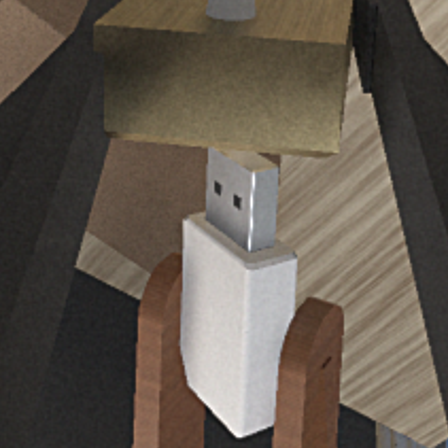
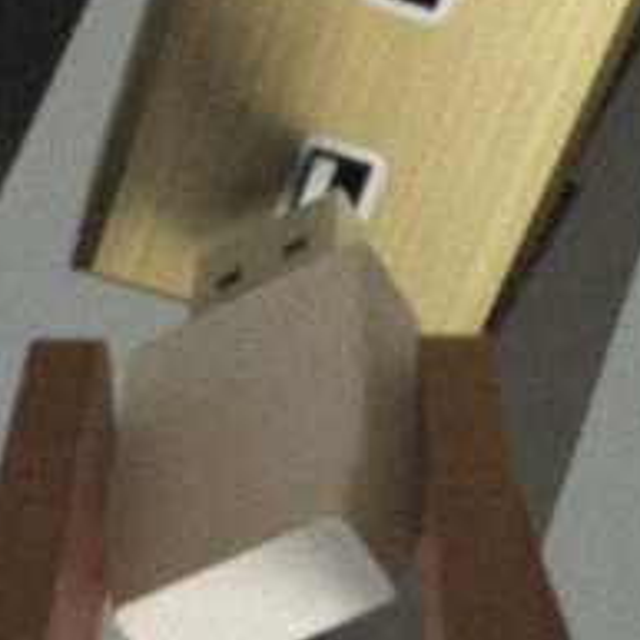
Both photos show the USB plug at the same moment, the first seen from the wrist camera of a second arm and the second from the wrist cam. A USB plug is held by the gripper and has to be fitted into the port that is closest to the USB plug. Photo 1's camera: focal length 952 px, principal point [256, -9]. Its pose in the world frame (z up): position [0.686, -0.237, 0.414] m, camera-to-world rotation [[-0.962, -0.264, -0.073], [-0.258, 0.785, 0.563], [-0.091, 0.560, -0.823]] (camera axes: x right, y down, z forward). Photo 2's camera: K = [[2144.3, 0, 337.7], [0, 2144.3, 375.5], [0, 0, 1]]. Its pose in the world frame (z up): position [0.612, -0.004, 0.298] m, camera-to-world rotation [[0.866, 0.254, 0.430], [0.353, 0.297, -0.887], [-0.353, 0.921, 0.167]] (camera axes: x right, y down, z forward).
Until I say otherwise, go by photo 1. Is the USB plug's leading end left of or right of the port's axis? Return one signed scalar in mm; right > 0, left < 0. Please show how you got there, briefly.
Tip at [242, 154], port at [226, 124]
Gap along the axis ≈ 4.2 mm
Pushed straight in, it lands at [244, 125]
Its miss has a component of 17.5 px right
Scale that way ≈ 7.14 px/mm
Offset = 17.5 / 7.14 = 2.5 mm
Final answer: 2.5
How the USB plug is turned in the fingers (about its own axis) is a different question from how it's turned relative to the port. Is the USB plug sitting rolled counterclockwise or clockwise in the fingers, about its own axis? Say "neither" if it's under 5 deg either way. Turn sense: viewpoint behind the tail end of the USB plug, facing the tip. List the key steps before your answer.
Across its tip, its midline runs from [229, 156] to [256, 151]
Square in the fingers, that would run from [235, 159] to [250, 149]
So it's rolled about 29° counterclockwise
Final answer: counterclockwise
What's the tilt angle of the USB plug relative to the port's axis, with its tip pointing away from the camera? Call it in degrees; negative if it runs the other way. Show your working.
Tip at [242, 154]
30 mm back along its center line: [233, 347]
If it were straight, that would be at [234, 343]
The difference has a component of 3.5 px closer to the camera
At about 3.98 px/mm, that's 3.5 / 3.98 = 0.9 mm
Its tail end leans asin(0.9 / 30) = 2° that way, so its tip points farther from the camera
Final answer: 2
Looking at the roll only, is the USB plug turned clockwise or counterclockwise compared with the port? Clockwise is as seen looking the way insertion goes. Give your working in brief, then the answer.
Across its tip, its midline runs from [229, 156] to [256, 151]
Matched to the port, that would run from [227, 152] to [258, 155]
So it's rolled about 41° clockwise
Final answer: clockwise
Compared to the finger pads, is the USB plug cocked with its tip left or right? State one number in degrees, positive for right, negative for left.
-2
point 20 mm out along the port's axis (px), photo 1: [221, 254]
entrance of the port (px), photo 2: [317, 225]
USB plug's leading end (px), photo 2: [282, 244]
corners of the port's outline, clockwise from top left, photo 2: [312, 144], [376, 163], [321, 302], [260, 284]
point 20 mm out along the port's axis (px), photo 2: [311, 374]
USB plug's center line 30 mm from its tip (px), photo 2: [262, 505]
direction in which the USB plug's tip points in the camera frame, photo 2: [0.02, -0.57, 0.82]
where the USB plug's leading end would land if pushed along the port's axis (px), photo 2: [284, 216]
